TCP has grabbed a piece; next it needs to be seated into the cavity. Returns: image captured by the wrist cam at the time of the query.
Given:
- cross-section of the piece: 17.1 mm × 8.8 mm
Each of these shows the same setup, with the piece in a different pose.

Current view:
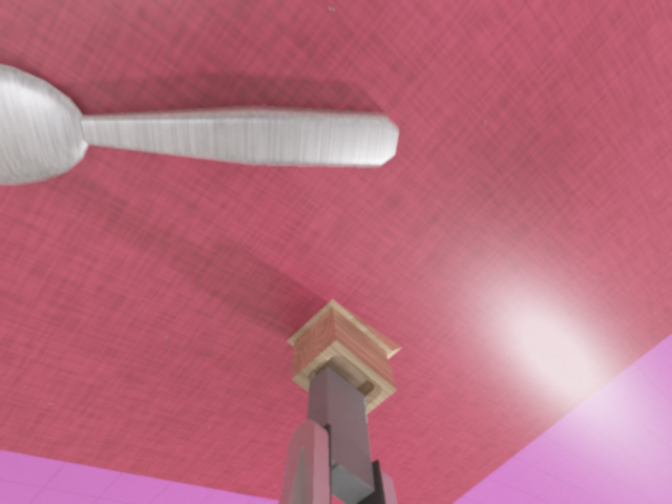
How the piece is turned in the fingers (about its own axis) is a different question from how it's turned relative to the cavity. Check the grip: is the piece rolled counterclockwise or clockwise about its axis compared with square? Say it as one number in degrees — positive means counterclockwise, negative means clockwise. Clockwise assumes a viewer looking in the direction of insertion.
0
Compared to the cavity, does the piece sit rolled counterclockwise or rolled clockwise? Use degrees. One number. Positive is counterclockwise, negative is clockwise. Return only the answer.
0
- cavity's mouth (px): (345, 384)

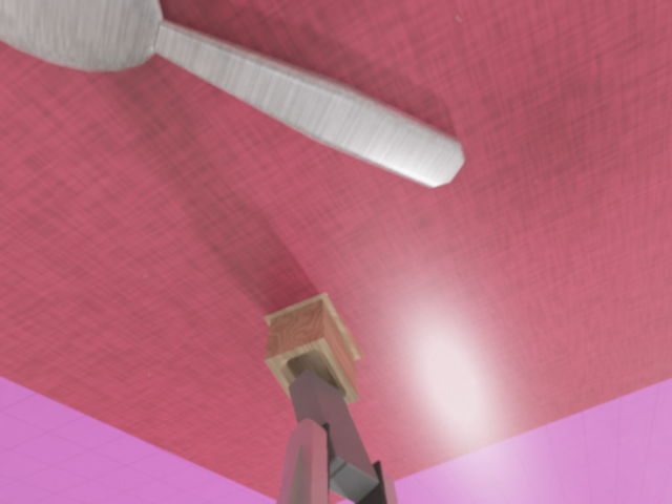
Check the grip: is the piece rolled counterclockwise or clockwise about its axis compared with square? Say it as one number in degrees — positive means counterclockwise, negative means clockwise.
-1
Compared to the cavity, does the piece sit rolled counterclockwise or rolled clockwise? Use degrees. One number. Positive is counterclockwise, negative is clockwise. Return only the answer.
18
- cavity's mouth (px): (313, 380)

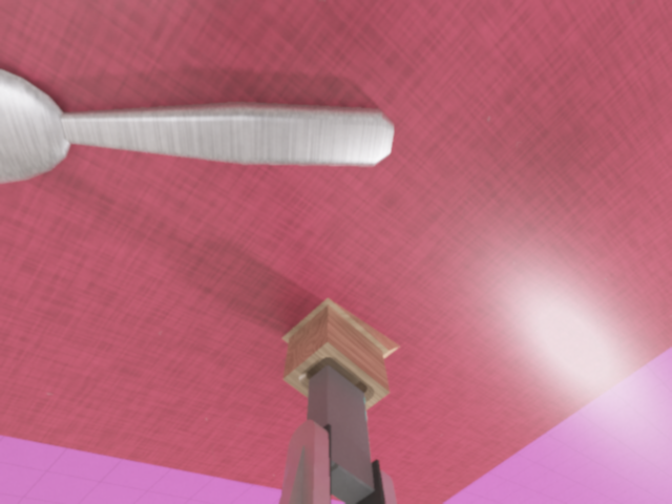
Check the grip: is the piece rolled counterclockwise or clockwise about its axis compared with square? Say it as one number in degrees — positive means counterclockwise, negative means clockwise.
0
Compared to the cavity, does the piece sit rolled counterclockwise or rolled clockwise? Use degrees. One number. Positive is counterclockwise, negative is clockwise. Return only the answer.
0
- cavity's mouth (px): (337, 386)

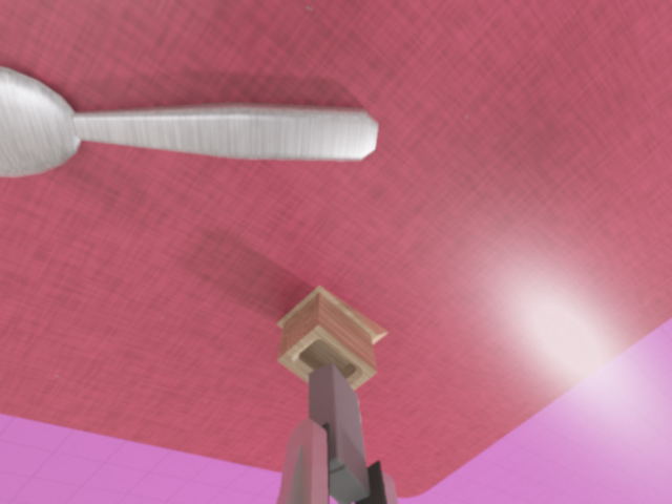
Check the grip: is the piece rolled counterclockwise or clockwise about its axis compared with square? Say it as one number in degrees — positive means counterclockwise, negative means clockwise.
-15
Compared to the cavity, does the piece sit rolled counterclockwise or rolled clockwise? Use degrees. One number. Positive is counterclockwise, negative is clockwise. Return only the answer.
-15
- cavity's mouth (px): (327, 366)

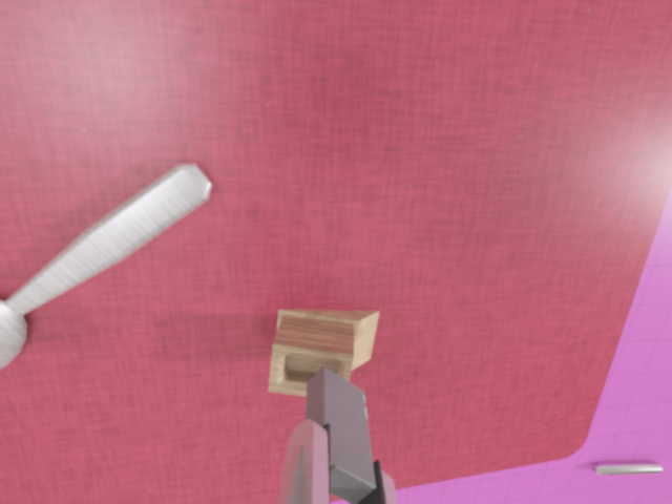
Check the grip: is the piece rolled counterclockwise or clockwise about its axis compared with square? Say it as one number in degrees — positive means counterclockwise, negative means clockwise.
6
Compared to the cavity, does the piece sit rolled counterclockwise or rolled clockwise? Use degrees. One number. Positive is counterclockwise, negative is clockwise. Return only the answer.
-31
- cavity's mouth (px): (310, 373)

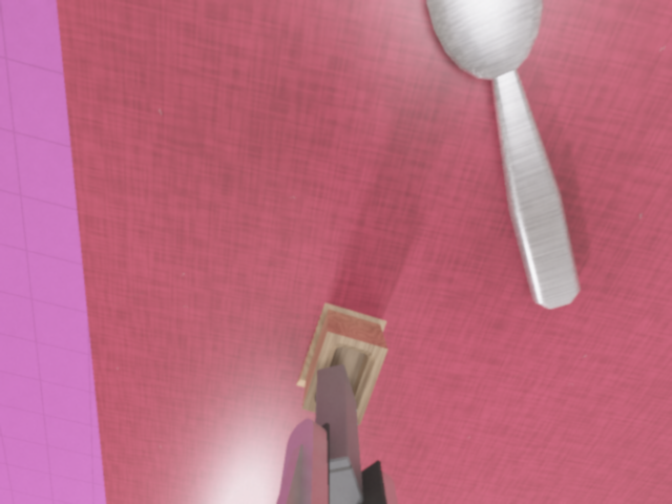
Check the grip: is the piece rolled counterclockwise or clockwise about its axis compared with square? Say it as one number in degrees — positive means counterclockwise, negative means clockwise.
-30
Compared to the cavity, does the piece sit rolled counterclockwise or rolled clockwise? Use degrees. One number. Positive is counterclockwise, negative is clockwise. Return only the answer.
32
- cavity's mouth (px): (344, 379)

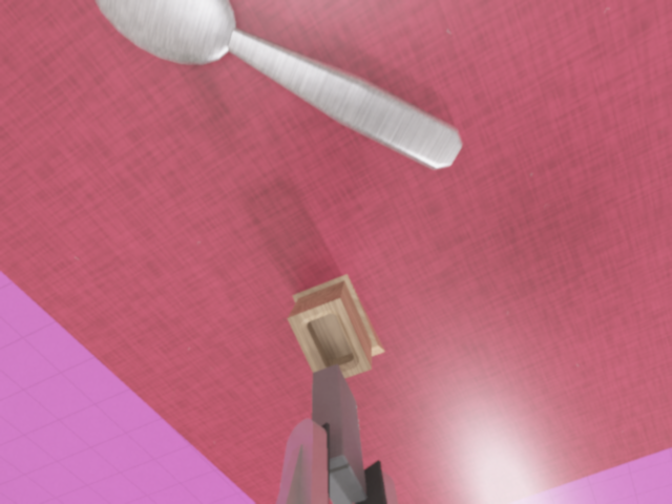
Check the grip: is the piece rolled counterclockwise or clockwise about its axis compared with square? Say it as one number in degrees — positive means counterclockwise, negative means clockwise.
-23
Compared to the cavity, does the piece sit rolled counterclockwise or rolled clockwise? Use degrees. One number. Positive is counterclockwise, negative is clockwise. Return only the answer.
-2
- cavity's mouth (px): (329, 343)

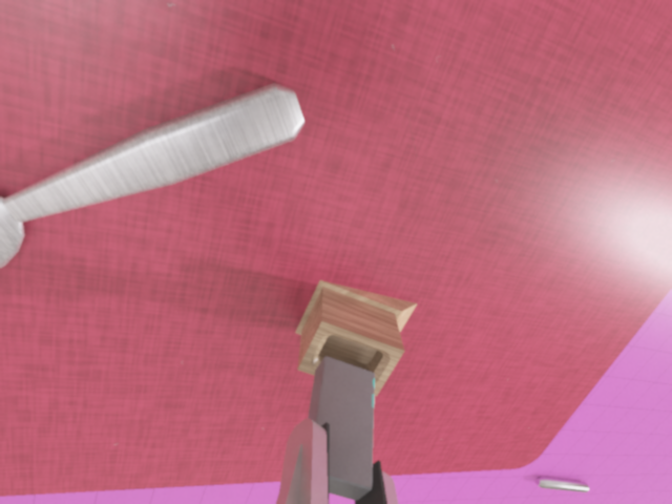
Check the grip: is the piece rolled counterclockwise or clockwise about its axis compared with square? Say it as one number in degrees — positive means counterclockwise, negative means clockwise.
20
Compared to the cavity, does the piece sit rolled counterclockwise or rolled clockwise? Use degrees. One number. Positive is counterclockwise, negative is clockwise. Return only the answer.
-1
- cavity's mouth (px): (350, 360)
